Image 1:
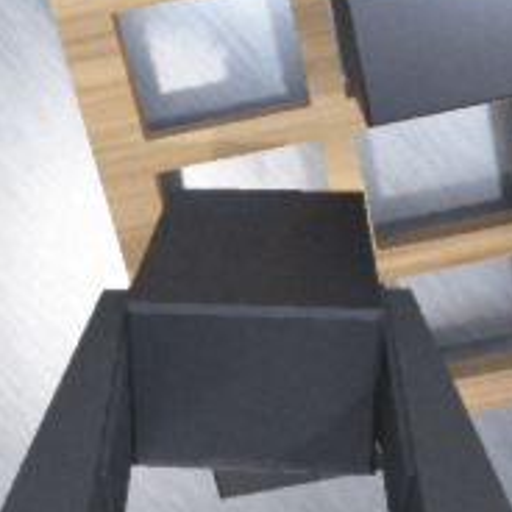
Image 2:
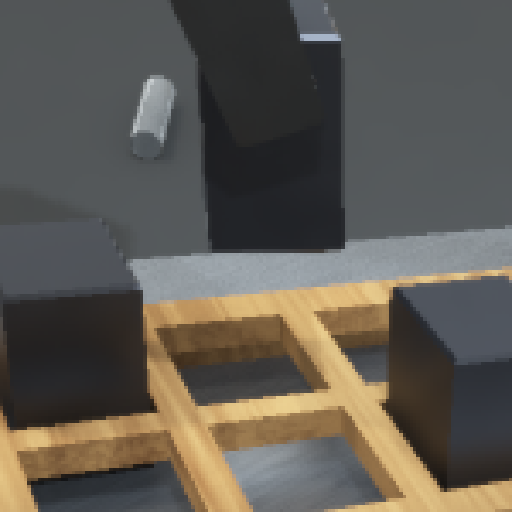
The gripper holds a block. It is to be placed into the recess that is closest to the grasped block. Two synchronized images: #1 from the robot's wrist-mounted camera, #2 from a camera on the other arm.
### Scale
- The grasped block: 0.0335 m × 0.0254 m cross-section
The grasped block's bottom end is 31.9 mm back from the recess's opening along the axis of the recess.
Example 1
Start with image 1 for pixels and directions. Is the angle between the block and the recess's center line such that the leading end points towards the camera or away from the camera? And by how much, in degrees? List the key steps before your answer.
If it were straight, the block would be seen about 25° from end-on
It's seen about 27° from end-on
Its back end leans 27 - 25 = 2° away from the camera, so its leading end points towards the camera
So: 2 deg towards
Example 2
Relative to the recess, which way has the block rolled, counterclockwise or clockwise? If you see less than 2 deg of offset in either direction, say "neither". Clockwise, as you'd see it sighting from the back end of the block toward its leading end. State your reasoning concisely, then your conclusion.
Across its leading end, its midline runs from (179, 250) to (355, 255)
Matched to the recess, that would run from (181, 267) to (354, 237)
So it's rolled about 12° clockwise
So: Clockwise
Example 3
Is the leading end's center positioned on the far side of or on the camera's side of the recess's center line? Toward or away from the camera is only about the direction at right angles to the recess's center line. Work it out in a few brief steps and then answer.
Image 1: leading end at (267, 253), recess at (249, 216)
Image 2: leading end at (271, 224), recess at (240, 357)
Let g be the gap along the axis, d the offset away from image 1's camera, and s the offset to the right in image 1
s ≈ 3.3 mm
In image 1 it looks 6.4 mm out along the axis: 0.39 g + 0.92 d - 0.02 s = 6.4
In image 2 it looks 26.8 mm out along the axis: 0.89 g - 0.02 d - 0.46 s = 26.8
Solving: g = 31.7 mm, d = -6.4 mm
So: Camera's side
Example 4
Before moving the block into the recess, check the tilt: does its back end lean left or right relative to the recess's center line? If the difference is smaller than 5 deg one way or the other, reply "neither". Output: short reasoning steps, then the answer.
Leading end at (267, 253)
30 mm back along its center line: (257, 347)
If it were straight, that would be at (269, 343)
The difference has a component of 12.3 px left
At about 6.9 px/mm, that's 12.3 / 6.9 = 1.8 mm
Its back end leans asin(1.8 / 30) = 3° that way, so its leading end points right
So: neither
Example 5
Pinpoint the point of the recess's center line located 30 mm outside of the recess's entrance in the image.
(248, 281)
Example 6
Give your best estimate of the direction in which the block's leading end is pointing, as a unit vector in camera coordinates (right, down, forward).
[0.06, -0.27, 0.96]
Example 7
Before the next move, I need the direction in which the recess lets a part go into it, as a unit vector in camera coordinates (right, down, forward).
[0.00, -0.25, 0.97]
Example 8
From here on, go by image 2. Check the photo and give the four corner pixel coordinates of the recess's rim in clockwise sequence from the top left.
(153, 327), (280, 314), (331, 389), (196, 407)
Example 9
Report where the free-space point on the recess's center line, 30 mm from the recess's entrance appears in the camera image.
(237, 226)
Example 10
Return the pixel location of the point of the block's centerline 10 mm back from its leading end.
(269, 175)
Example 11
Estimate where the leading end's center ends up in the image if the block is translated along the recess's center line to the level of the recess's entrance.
(273, 364)
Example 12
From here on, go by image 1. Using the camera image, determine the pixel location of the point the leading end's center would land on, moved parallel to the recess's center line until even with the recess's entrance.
(265, 188)
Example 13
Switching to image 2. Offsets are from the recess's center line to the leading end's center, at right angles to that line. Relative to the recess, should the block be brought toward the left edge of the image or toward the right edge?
It should be brought toward the left edge.
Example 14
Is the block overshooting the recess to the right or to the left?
right
